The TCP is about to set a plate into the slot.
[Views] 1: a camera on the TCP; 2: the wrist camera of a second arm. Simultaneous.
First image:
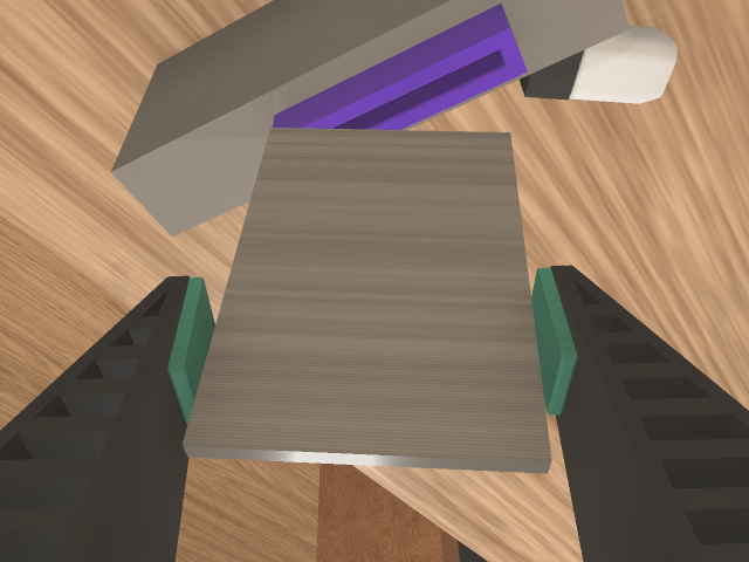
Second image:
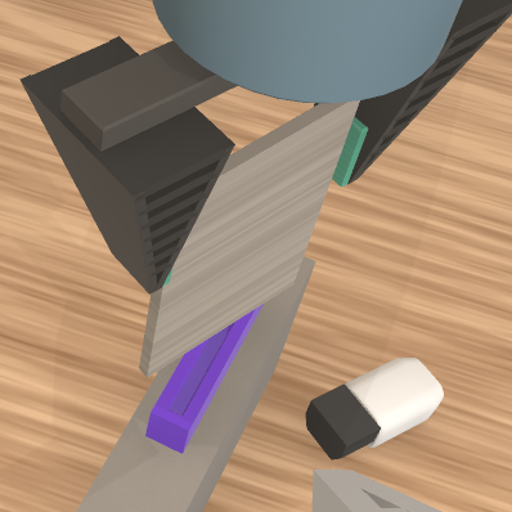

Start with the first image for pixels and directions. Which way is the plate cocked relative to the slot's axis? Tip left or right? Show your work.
Tip at (389, 136)
50 mm back along its center line: (376, 304)
If it were straight, that would be at (400, 294)
The difference has a component of 25.3 px left
At about 5.79 px/mm, that's 25.3 / 5.79 = 4.4 mm
Its back end leans asin(4.4 / 50) = 5° that way, so its tip points right
So: Right

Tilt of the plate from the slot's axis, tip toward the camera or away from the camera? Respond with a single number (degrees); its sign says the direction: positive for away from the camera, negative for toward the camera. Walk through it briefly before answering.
If it were straight, the plate would be seen about 32° from end-on
It's seen about 35° from end-on
Its back end leans 35 - 32 = 3° away from the camera, so its tip points toward the camera
So: -3

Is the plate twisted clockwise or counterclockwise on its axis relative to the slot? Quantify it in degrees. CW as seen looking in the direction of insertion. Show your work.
Across its tip, its midline runs from (271, 133) to (509, 138)
Matched to the slot, that would run from (289, 175) to (503, 91)
So it's rolled about 26° clockwise
So: 26° clockwise
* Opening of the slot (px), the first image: (394, 108)
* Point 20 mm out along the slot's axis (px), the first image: (398, 156)
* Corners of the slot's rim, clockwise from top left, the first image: (292, 148), (499, 50), (505, 65), (300, 160)
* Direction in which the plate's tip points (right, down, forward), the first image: [0.06, -0.73, 0.68]
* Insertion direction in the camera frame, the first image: [-0.02, -0.69, 0.72]
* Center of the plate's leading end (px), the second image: (217, 325)
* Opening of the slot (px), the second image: (214, 342)
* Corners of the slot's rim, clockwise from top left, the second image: (243, 277), (255, 282), (182, 414), (169, 408)
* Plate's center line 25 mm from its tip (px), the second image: (231, 277)
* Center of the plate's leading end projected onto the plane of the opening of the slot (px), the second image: (211, 346)
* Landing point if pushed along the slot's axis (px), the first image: (387, 111)
